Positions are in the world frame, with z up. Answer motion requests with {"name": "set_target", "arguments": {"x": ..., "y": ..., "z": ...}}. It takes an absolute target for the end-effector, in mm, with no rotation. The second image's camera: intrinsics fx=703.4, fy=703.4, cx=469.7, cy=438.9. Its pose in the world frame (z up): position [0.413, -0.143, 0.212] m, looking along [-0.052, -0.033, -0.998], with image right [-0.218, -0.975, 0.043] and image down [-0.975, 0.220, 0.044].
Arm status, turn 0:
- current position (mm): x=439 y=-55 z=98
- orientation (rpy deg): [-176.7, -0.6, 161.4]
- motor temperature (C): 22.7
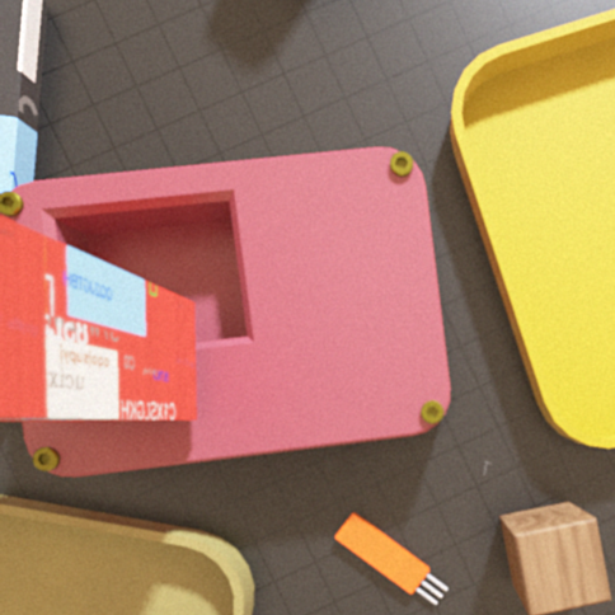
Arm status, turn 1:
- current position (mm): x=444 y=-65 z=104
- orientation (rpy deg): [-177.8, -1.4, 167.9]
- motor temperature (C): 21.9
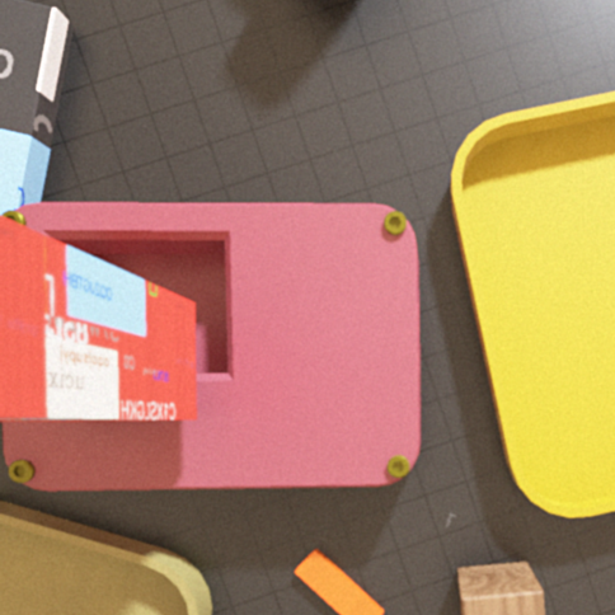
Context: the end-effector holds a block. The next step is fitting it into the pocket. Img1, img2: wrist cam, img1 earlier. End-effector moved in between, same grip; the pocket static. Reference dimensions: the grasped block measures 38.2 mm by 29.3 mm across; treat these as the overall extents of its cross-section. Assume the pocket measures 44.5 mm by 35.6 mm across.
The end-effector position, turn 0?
x=439 y=-55 z=98
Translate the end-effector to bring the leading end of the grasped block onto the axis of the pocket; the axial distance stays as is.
{"name": "set_target", "arguments": {"x": 459, "y": -69, "z": 104}}
